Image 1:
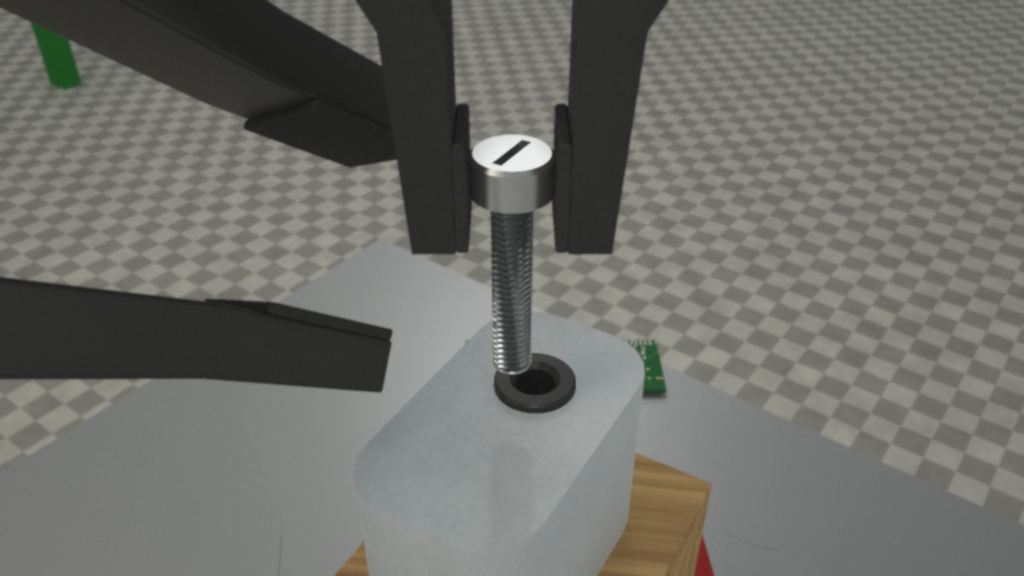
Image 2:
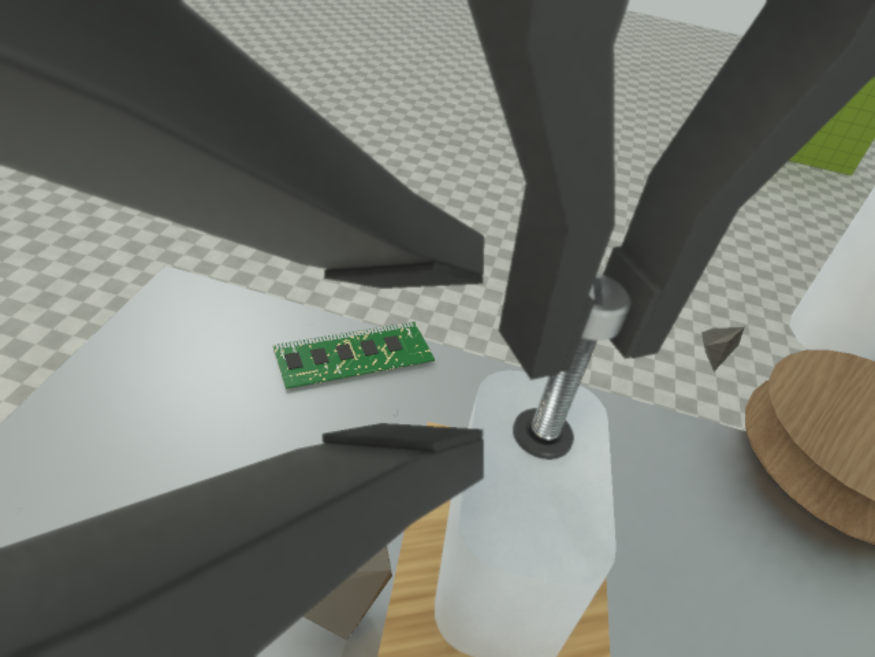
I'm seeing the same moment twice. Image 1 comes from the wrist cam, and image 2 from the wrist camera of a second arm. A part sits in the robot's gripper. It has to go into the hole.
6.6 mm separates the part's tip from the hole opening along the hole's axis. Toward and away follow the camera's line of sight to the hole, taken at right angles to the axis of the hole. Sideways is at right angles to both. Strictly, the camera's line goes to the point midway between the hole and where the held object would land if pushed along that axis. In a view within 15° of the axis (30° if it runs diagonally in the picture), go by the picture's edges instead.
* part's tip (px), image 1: (511, 362)
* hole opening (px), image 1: (534, 377)
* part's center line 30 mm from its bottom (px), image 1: (511, 189)
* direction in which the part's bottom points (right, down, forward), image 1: [0.00, 0.81, 0.58]
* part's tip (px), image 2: (545, 428)
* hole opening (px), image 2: (544, 430)
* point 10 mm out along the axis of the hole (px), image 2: (556, 398)
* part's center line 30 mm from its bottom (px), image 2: (588, 315)
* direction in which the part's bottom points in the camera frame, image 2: [-0.13, 0.74, 0.66]
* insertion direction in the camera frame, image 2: [-0.13, 0.74, 0.66]
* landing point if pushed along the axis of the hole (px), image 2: (538, 448)
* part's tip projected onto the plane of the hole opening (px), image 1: (511, 394)
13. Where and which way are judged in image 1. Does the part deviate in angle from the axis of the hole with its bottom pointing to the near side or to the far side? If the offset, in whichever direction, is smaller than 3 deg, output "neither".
neither
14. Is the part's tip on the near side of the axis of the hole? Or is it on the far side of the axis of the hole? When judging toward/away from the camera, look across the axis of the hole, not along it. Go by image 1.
near side
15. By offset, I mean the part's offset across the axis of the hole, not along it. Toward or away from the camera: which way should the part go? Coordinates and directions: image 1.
Away from the camera
